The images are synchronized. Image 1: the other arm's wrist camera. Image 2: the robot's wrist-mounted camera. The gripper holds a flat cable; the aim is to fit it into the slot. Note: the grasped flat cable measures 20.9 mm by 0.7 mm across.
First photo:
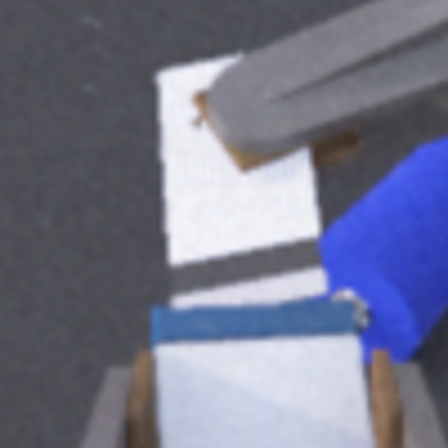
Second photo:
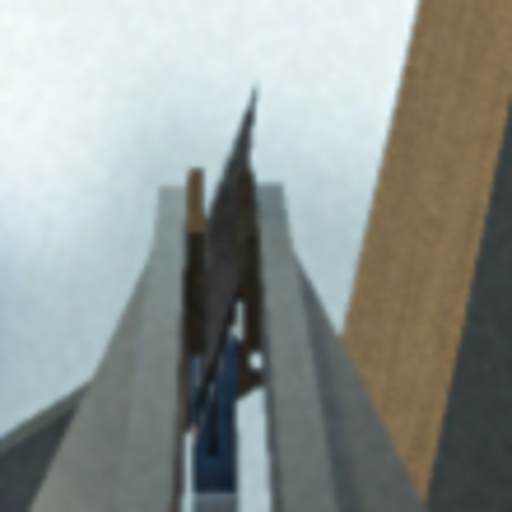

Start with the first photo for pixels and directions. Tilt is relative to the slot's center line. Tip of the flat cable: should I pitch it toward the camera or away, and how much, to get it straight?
Away, 3.2°
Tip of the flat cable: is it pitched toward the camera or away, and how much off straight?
Toward, 3.2°
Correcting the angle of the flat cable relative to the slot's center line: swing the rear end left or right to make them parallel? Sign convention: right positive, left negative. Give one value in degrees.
-0.5
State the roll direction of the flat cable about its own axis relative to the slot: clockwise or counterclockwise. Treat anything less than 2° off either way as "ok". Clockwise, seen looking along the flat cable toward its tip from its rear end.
Clockwise
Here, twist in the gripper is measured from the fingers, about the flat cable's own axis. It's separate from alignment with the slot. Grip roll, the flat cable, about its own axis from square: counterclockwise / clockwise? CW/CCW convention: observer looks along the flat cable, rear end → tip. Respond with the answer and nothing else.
Clockwise
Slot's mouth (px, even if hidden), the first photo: [252, 316]
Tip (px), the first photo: [250, 308]
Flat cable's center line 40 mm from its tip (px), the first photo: [229, 92]
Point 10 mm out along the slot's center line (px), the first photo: [245, 254]
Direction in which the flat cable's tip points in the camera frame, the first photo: [0.12, 0.81, -0.57]
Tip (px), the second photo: [214, 382]
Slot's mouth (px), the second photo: [213, 389]
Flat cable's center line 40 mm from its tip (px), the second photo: [232, 177]
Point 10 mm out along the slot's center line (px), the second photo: [213, 342]
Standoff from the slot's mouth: 1.2 mm
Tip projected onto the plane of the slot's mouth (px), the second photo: [214, 388]
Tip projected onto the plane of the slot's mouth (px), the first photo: [251, 316]
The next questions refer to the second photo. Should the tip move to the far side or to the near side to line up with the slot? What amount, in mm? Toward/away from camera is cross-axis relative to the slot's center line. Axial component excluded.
Near side, 0.1 mm
